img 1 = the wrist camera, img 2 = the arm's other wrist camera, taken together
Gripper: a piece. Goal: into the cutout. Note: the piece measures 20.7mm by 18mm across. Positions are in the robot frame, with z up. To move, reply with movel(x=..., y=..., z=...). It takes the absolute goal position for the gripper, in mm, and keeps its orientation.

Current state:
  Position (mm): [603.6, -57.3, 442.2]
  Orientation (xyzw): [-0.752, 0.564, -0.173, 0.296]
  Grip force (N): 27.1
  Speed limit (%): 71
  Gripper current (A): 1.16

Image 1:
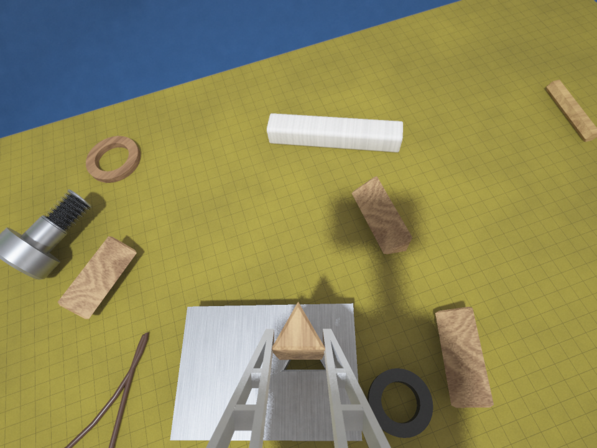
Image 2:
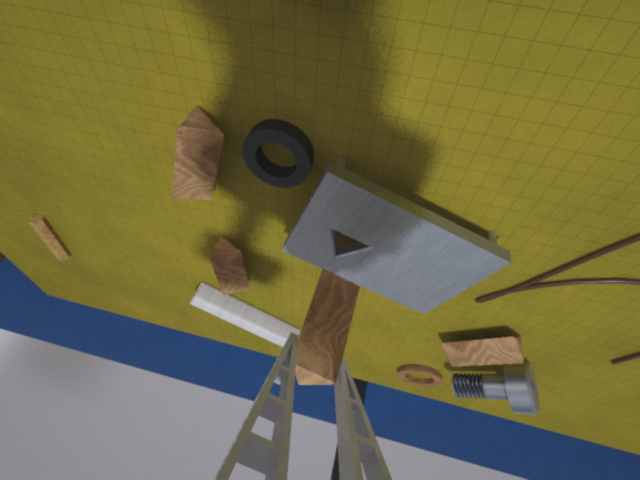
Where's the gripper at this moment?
[603.6, -57.3, 442.2]
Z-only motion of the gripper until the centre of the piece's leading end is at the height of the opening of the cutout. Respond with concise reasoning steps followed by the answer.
Now at [603.6, -57.3, 442.2]
Move by [0.0, 0.0, -22.0]
x: 603.6 + 0.0 = 603.6
y: -57.3 + 0.0 = -57.3
z: 442.2 - 22.0 = 420.2
Final answer: movel(x=603.6, y=-57.3, z=420.2)
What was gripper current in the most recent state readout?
1.16 A
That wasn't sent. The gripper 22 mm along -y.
movel(x=603.6, y=-79.3, z=442.2)
